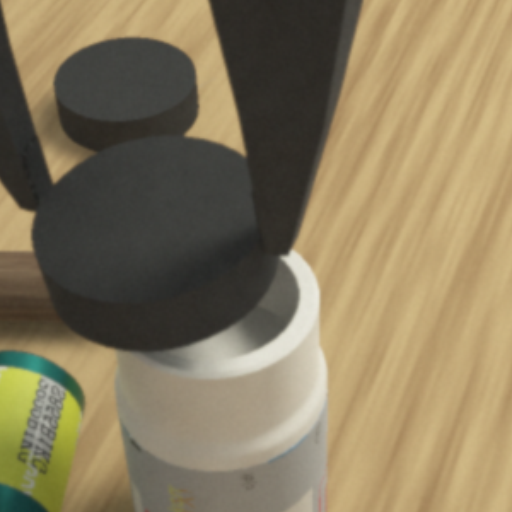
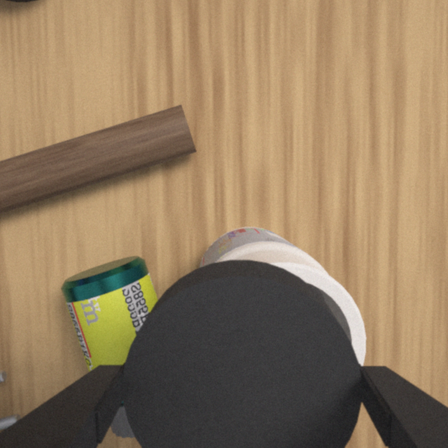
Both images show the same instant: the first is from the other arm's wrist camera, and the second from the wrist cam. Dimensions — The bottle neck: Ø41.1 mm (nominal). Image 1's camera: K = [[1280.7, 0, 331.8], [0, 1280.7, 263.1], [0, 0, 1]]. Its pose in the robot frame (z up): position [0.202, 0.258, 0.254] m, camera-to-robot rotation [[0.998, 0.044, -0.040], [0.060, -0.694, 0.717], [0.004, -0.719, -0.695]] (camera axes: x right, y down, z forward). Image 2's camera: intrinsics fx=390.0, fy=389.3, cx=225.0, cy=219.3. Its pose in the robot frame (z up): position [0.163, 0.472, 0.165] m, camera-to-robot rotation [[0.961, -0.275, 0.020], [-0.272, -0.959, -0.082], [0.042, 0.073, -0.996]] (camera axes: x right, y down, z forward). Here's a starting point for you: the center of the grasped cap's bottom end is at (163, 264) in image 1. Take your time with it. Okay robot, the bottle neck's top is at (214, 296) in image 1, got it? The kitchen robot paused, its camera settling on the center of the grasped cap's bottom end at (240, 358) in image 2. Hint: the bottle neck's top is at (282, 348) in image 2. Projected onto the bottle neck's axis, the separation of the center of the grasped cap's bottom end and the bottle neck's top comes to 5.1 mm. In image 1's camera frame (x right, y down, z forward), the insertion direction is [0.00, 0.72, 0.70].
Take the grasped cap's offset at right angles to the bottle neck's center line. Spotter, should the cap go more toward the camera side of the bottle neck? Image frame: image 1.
Yes

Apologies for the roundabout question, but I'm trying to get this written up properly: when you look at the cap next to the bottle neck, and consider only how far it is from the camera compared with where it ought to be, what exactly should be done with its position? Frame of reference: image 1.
Move it closer to the camera

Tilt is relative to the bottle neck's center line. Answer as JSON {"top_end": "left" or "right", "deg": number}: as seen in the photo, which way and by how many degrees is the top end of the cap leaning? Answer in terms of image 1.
{"top_end": "left", "deg": 5}

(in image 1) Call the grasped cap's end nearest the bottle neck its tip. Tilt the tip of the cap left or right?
Left
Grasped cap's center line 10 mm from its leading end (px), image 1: (154, 227)
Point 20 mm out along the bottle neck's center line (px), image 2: (302, 391)
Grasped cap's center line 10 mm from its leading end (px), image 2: (240, 382)
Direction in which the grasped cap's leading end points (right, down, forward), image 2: [0.03, -0.13, 0.99]
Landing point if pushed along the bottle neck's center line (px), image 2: (238, 348)
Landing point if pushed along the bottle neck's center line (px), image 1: (166, 283)
